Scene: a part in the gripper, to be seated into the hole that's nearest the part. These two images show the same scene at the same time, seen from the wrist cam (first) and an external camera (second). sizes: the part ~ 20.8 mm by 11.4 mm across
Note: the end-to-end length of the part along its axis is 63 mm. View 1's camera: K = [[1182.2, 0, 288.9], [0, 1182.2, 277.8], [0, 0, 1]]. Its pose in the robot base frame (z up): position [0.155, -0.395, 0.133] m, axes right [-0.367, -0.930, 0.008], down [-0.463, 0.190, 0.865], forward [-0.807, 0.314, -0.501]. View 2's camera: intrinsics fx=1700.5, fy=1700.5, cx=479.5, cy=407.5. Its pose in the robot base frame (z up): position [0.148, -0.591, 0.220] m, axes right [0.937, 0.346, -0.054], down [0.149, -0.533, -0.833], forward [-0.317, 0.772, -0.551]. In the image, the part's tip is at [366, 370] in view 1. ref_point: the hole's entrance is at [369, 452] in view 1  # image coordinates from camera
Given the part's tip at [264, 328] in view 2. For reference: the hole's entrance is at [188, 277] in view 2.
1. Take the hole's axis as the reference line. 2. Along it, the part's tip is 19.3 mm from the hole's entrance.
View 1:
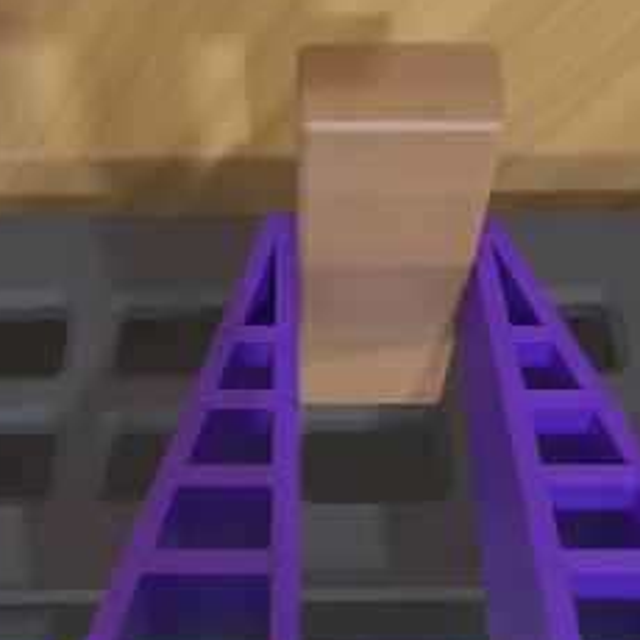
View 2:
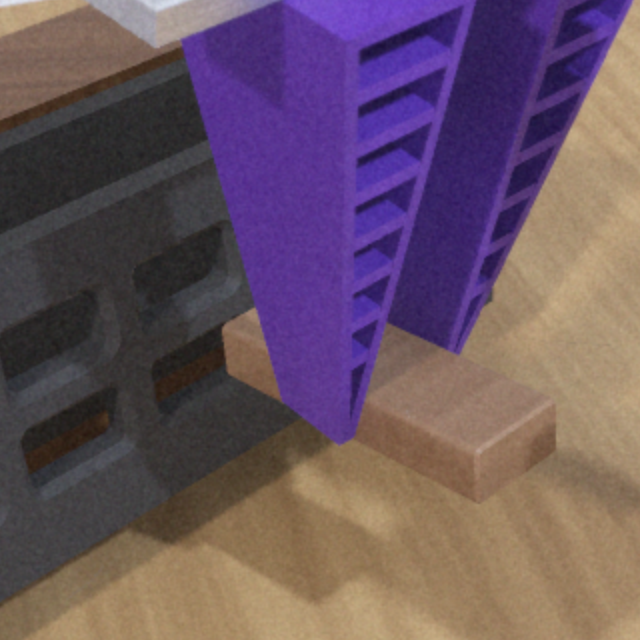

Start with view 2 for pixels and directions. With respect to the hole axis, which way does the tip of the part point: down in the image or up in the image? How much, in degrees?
Up, 1°
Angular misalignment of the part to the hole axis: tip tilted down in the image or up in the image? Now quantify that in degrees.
Up, 1°
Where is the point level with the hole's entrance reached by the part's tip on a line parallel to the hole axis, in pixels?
[197, 297]
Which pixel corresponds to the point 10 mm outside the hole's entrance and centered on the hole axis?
[222, 293]
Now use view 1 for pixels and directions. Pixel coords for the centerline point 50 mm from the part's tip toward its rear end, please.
[391, 162]
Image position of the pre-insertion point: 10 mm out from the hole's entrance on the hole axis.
[373, 427]
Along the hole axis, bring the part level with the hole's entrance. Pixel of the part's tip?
[359, 422]
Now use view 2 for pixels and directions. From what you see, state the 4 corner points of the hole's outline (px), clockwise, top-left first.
[137, 271], [227, 226], [236, 283], [148, 330]
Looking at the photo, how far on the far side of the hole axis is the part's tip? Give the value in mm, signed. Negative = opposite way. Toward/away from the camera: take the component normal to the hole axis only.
4
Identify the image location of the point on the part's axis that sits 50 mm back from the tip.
[460, 423]
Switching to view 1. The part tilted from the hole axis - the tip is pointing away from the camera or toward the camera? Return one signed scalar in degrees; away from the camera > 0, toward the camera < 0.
-1
